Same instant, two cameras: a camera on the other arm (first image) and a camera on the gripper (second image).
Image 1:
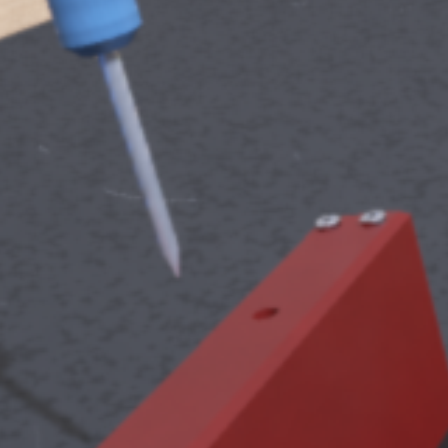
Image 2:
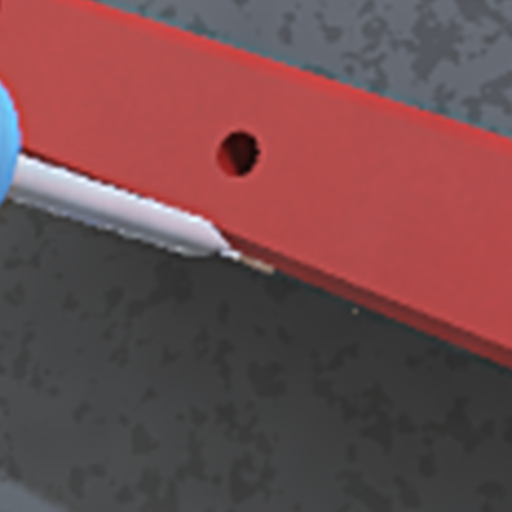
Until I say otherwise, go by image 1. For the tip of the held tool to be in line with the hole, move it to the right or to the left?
right

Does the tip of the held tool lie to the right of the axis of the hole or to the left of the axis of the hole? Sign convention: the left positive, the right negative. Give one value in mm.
10.3

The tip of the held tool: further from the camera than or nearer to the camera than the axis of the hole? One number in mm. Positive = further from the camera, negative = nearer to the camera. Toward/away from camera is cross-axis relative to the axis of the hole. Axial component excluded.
-2.7
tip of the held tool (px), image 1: (177, 276)
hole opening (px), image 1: (265, 313)
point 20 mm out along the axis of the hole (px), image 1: (227, 184)
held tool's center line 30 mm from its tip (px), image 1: (112, 70)
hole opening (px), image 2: (237, 154)
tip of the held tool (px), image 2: (226, 246)
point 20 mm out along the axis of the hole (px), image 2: (110, 99)
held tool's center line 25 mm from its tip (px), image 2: (39, 185)
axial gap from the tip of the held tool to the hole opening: 10.1 mm
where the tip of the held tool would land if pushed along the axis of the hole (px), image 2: (286, 266)
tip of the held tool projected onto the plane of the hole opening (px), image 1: (198, 341)
